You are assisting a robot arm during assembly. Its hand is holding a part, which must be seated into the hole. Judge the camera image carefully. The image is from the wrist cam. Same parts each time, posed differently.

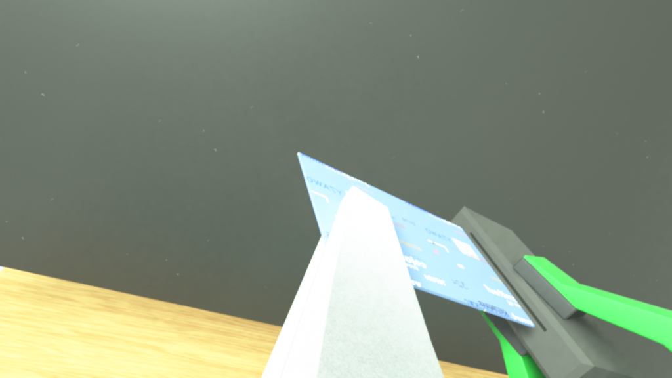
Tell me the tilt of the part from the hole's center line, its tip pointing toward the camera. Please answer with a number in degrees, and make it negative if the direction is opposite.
0

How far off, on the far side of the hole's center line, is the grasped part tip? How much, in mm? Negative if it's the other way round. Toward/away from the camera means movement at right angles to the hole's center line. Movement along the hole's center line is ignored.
0.0

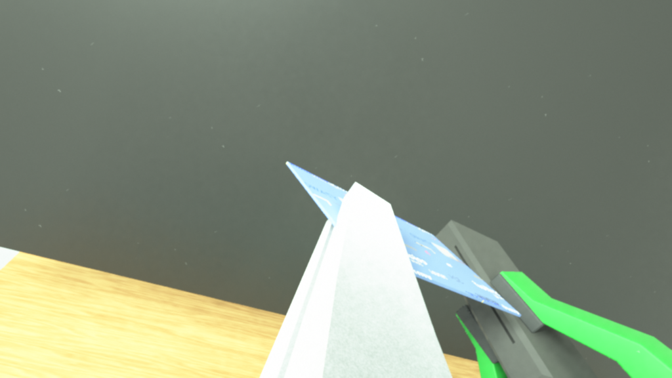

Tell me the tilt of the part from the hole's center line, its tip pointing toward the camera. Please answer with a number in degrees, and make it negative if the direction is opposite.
-8

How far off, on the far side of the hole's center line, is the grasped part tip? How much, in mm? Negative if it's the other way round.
-3.6

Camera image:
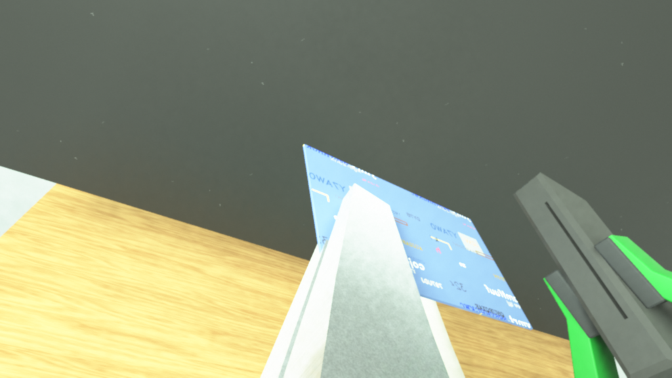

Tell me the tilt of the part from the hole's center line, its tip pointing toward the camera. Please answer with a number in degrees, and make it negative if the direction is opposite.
0

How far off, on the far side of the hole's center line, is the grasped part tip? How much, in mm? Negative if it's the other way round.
16.3

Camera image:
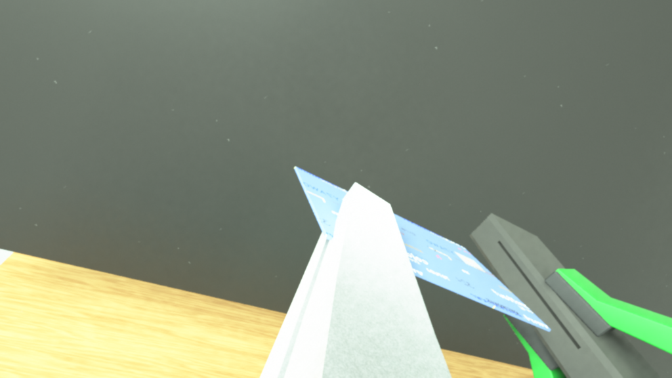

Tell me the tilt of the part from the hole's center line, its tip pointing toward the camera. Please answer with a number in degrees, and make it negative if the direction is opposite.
6

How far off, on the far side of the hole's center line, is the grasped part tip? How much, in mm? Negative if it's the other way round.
1.7

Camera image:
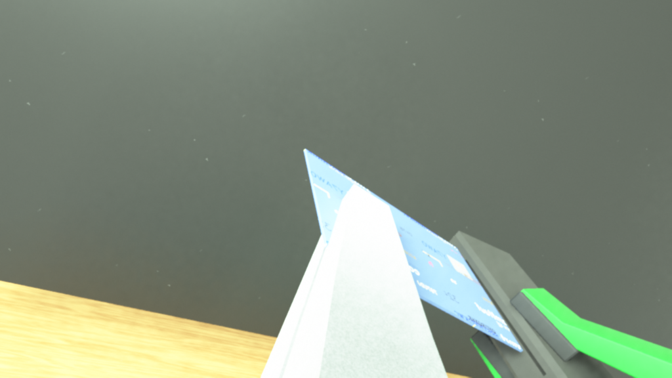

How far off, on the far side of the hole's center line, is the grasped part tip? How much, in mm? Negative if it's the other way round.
6.7

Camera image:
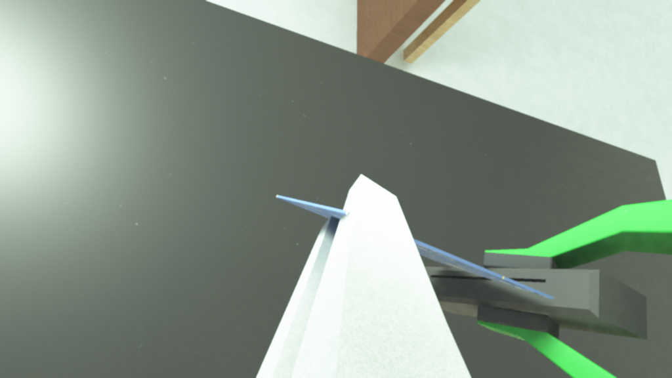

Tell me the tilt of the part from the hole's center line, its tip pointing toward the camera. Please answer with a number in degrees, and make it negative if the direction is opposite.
4

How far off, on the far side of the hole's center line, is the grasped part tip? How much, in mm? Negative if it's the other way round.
-6.4

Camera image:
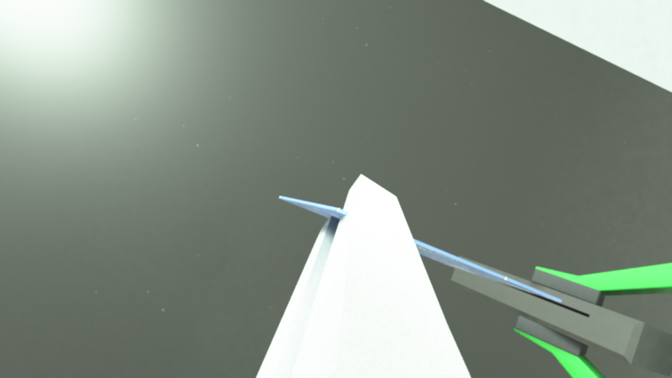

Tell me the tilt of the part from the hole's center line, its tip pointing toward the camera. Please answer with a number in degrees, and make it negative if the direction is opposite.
8

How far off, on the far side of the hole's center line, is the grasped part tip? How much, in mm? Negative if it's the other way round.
-7.9

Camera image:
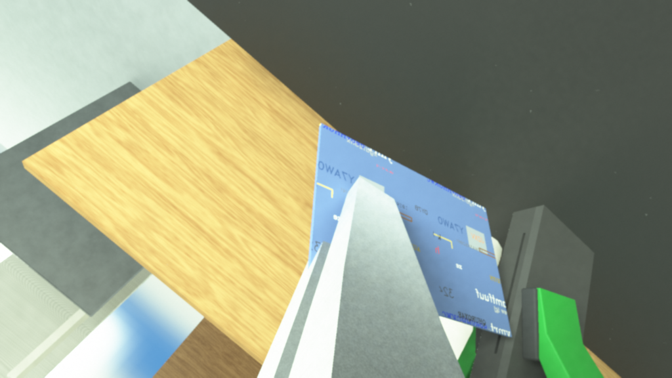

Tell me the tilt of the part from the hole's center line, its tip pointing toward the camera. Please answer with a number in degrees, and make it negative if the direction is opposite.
-14

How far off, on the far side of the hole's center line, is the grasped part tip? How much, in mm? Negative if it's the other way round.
1.8
